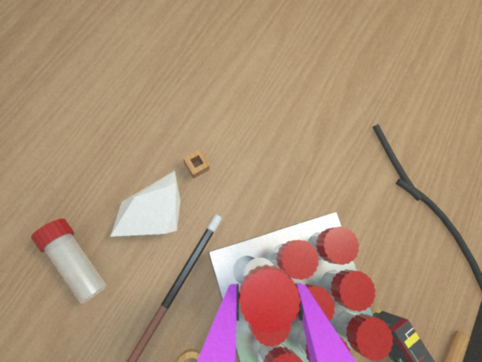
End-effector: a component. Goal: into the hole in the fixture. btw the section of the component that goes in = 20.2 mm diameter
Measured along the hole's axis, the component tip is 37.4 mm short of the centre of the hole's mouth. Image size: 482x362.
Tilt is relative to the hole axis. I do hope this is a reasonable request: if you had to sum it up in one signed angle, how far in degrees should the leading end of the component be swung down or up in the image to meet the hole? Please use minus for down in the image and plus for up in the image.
-5°
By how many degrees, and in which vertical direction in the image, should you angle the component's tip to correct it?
5° down
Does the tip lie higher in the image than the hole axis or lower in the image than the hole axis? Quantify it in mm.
0 mm
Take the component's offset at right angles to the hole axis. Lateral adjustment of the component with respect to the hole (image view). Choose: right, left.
Left
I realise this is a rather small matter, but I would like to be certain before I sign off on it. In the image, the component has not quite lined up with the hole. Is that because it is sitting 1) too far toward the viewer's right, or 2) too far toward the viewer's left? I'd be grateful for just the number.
1
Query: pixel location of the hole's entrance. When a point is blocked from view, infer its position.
(247, 270)
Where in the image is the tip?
(260, 274)
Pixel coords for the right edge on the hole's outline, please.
(260, 270)
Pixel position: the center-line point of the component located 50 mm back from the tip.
(267, 293)
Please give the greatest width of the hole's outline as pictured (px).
30 px
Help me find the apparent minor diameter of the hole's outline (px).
28 px
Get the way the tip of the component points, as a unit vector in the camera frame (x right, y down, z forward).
[0.00, 0.14, 0.99]
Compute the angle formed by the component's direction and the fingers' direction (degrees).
32°
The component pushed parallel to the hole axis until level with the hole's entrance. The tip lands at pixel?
(249, 269)
